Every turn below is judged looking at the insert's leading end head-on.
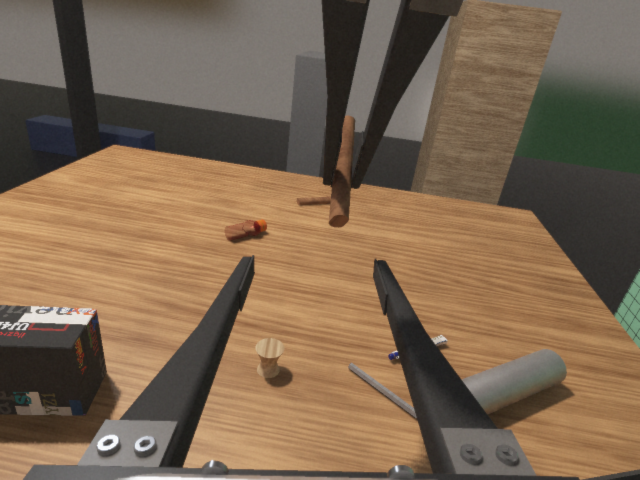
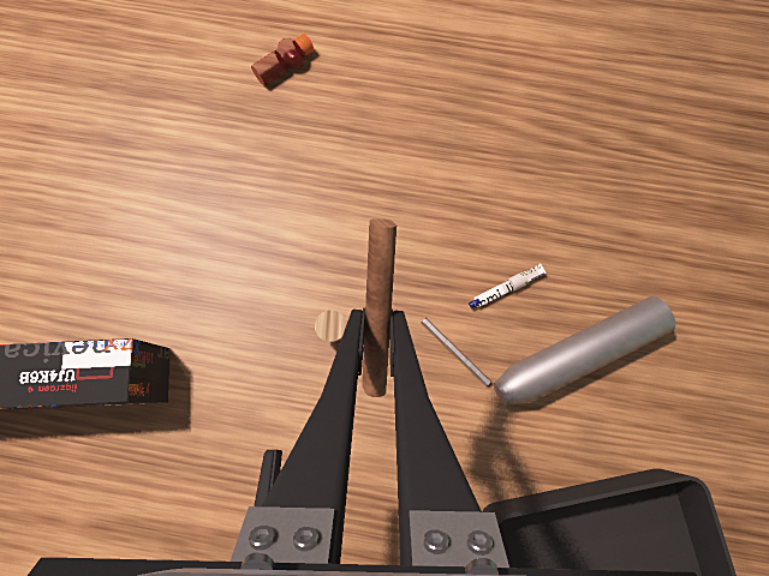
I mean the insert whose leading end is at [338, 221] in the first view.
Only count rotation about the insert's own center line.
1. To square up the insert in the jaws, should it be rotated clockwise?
No

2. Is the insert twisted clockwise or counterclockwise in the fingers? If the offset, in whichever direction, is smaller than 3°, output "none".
Clockwise
